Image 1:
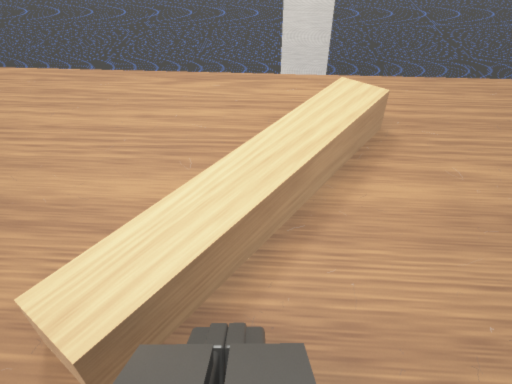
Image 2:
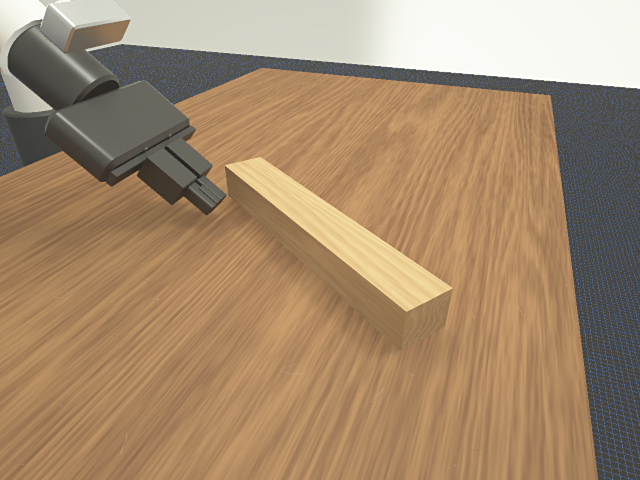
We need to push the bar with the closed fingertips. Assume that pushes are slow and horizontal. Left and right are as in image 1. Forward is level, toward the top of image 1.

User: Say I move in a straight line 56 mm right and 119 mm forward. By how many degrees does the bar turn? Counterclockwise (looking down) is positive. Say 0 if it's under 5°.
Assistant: 0

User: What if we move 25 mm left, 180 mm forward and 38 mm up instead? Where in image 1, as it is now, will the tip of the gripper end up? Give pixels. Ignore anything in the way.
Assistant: (203, 61)
